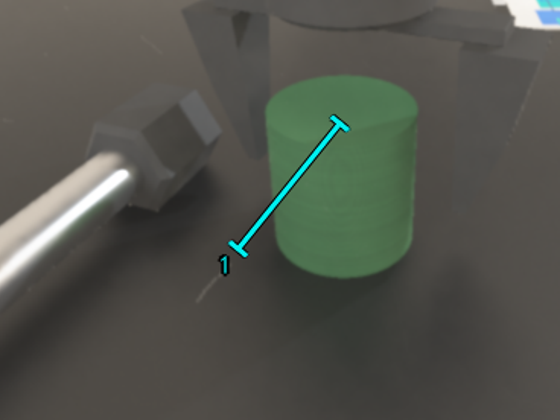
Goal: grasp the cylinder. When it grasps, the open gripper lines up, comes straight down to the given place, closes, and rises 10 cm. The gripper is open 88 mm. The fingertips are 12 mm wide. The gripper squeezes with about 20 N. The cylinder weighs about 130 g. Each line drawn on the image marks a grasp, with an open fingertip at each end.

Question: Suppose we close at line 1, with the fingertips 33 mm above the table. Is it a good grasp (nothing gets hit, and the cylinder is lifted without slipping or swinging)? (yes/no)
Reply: yes
